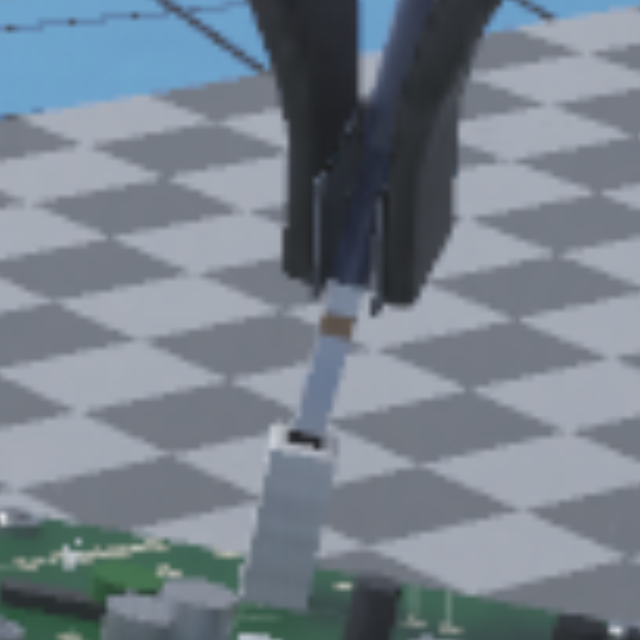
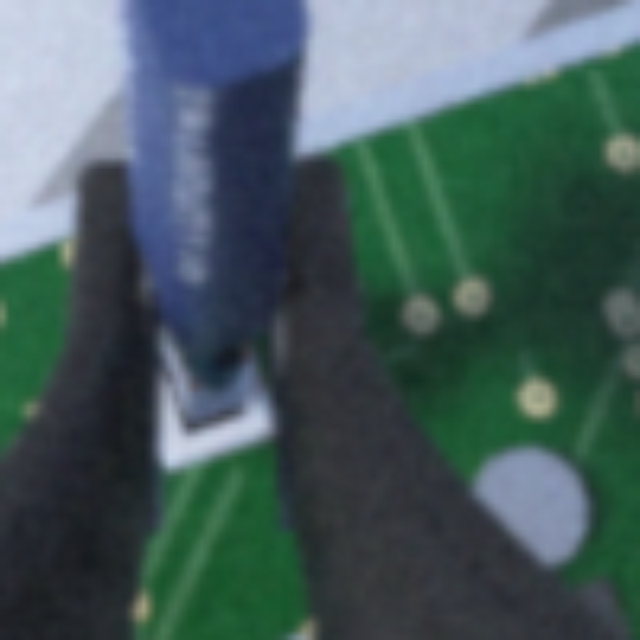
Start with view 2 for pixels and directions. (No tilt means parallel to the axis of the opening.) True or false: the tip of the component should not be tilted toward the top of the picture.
False

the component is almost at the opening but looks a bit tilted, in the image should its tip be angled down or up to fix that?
its tip should be angled up.

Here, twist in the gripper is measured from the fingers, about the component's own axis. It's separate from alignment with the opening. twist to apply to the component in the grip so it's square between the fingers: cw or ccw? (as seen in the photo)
cw

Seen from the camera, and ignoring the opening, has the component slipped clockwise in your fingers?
No

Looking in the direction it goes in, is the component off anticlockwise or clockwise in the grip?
anticlockwise
